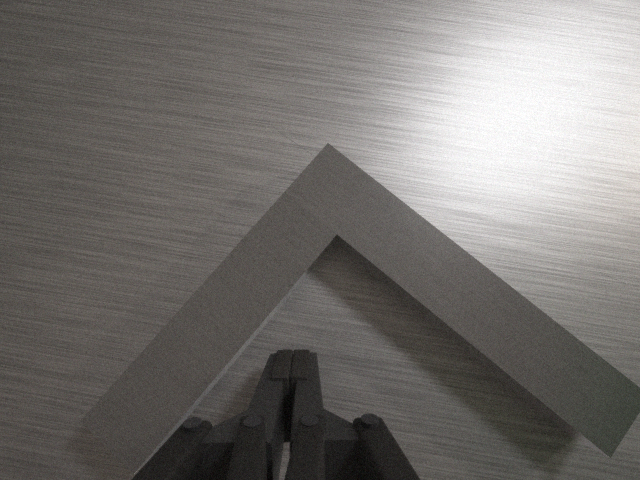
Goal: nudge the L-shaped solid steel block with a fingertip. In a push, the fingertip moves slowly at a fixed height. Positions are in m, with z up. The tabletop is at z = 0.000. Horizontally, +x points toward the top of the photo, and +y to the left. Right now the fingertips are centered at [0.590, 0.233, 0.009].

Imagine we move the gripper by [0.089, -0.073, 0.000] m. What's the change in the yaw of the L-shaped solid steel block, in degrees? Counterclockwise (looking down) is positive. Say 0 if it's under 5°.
0
